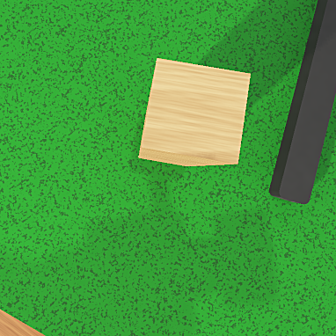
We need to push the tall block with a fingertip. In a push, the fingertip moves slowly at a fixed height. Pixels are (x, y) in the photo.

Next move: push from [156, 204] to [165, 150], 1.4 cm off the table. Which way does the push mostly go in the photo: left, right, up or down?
up

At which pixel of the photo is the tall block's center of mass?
[176, 129]

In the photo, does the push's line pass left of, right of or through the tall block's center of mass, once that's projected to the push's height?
Through it

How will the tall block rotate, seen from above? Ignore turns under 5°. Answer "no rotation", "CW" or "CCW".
no rotation
